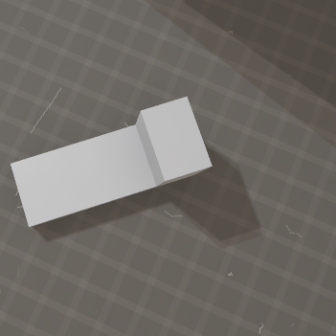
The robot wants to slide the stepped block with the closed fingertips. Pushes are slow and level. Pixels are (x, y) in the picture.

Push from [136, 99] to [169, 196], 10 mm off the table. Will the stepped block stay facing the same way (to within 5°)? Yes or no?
No
